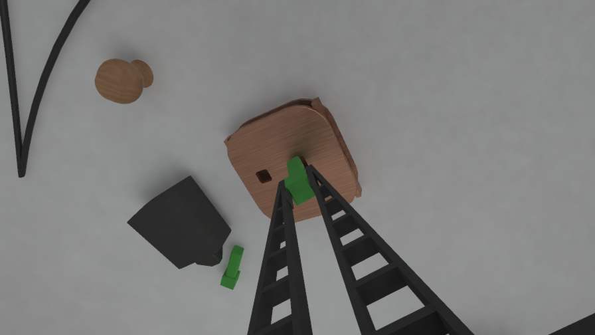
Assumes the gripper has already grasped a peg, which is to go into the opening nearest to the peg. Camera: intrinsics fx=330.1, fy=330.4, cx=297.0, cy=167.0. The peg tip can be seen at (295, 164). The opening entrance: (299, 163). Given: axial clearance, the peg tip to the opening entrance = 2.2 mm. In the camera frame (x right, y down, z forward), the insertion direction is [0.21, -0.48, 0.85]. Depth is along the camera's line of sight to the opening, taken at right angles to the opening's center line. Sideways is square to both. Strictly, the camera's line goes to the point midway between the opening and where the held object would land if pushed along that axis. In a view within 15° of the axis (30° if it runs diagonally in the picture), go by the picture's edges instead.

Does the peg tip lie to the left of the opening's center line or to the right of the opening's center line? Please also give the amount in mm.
left, 2.2 mm

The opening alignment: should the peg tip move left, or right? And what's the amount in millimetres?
right, 2.2 mm

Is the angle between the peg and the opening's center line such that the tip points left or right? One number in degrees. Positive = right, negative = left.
-12.0

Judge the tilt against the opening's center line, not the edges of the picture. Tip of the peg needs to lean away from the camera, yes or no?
No

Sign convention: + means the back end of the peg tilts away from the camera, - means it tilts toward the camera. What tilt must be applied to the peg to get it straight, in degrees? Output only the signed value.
+16.0

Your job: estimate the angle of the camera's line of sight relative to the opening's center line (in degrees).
30.8 degrees

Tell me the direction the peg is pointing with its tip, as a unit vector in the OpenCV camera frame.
[-0.08, -0.33, 0.94]

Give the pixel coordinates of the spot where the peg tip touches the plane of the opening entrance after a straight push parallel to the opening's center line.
(296, 162)

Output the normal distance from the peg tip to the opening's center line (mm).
2.2 mm
